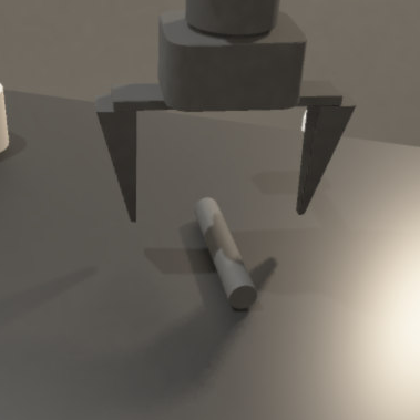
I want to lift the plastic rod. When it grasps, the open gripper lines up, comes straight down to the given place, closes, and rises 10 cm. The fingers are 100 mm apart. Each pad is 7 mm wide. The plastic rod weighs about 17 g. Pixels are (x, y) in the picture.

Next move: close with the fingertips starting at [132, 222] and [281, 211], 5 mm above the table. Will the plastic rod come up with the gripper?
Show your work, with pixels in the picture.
Way in: clear.
The fingers overlap it by 11 mm from their tips.
Width at the pads: 15 mm
Once gripped, the pads press on it head-on.
Weight: about 17 g
Center of mass: [222, 249], 43 mm horizontally from the middle of where it's gripped
The pads can hold that.
Answer: Yes.
